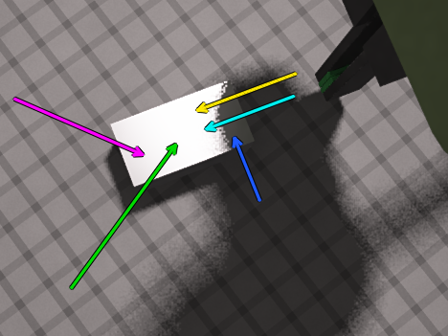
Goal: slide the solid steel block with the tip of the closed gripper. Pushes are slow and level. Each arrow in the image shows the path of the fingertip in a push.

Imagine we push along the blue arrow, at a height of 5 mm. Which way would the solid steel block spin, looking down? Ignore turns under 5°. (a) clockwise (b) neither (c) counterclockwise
c
